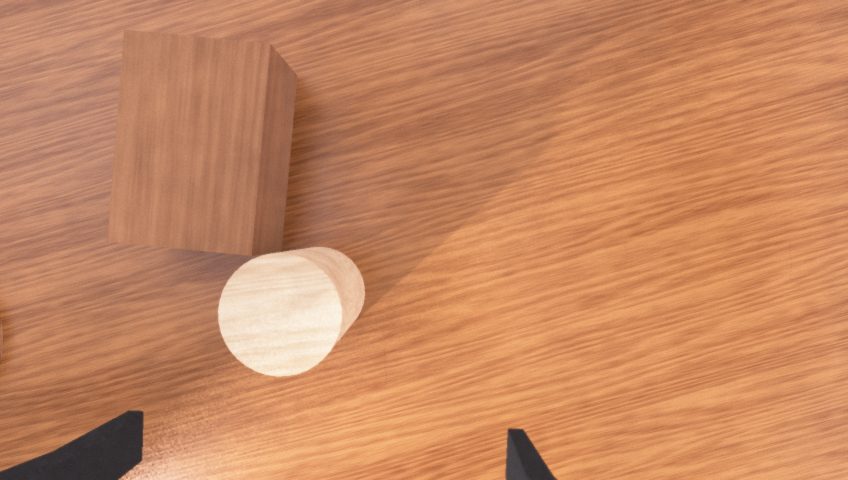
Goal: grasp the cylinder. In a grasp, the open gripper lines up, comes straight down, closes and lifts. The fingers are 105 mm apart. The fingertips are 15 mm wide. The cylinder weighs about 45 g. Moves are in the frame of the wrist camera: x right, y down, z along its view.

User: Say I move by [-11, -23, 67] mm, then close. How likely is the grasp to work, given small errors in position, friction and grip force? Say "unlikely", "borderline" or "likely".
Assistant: likely
